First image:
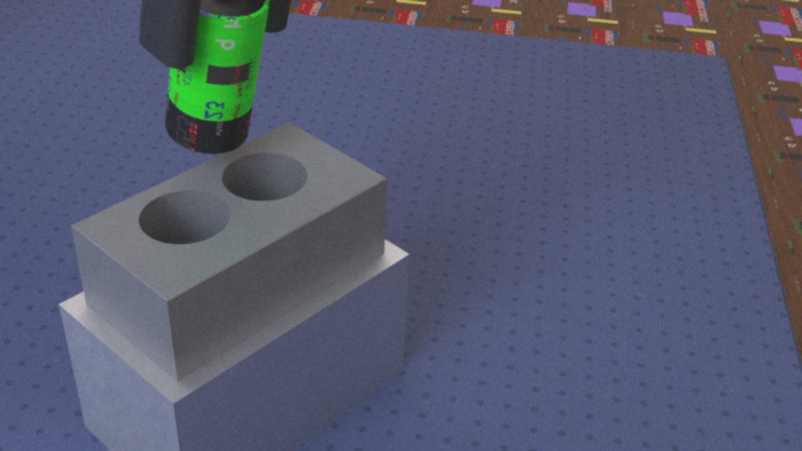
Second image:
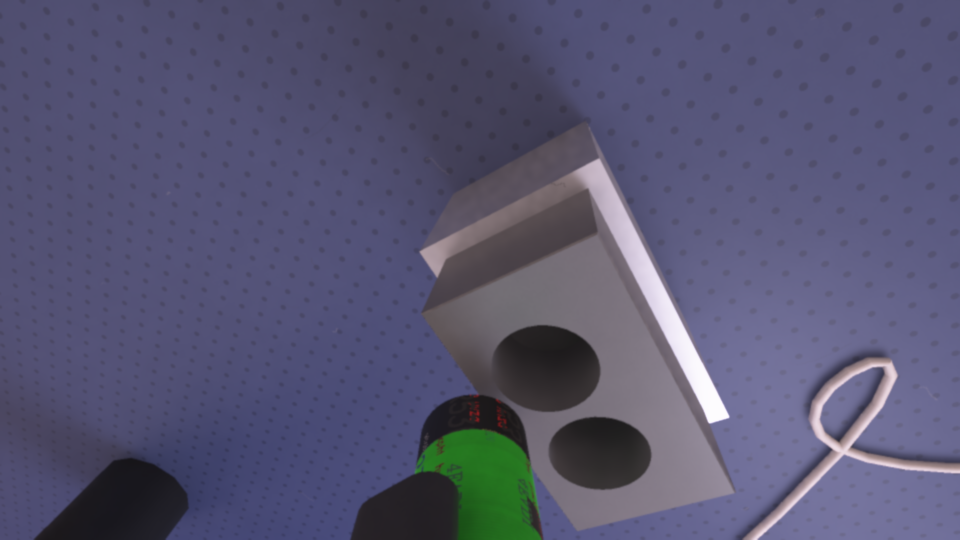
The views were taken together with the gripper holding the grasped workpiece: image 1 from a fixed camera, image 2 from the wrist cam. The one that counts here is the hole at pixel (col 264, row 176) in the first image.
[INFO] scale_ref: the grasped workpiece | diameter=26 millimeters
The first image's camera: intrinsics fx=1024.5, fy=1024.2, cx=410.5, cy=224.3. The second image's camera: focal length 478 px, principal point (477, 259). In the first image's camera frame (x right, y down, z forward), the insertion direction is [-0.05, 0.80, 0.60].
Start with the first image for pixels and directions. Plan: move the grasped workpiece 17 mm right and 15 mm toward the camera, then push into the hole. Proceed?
No. Swing the grasped workpiece's back end 10° left and 8° away from the camera, pivoting on its tip. Then make that move, and push it straight in.
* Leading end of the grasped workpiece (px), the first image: (206, 128)
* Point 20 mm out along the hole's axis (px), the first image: (262, 121)
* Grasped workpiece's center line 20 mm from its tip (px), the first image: (213, 77)
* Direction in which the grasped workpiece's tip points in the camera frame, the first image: [-0.23, 0.71, 0.67]
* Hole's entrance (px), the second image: (544, 370)
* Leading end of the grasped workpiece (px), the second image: (473, 439)
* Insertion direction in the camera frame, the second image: [0.14, -0.43, 0.89]
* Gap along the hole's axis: 10 mm
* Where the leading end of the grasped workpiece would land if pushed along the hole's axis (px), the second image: (478, 411)
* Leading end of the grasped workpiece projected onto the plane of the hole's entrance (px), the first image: (209, 153)
